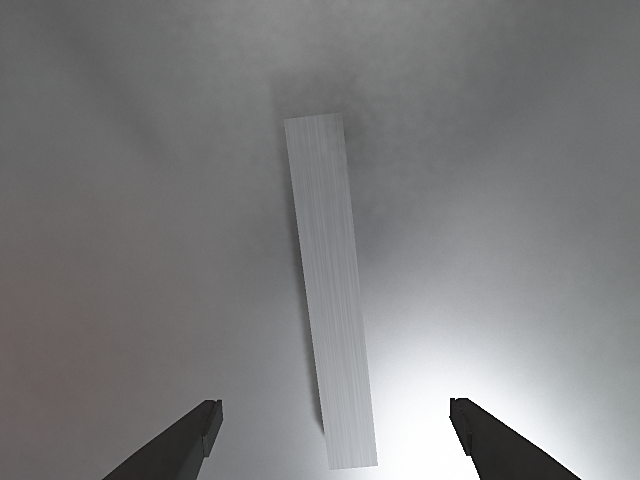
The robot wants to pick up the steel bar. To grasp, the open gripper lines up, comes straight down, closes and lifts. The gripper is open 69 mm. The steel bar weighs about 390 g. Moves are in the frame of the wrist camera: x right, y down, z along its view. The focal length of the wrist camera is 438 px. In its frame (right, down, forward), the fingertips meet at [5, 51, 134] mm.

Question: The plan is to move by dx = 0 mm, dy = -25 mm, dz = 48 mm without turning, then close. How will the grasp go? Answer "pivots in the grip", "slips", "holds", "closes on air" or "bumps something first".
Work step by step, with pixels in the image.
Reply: Open fingertips: [249, 304] and [415, 301]
Their height above the table: 12 mm
Way in: clear.
The fingers overlap it by 4 mm from their tips.
Width at the pads: 21 mm
Once gripped, the pads press on it about 5° from head-on.
Weight: about 390 g
Center of mass: [334, 300], 1 mm horizontally from the middle of where it's gripped
The pads can hold that.
Answer: holds
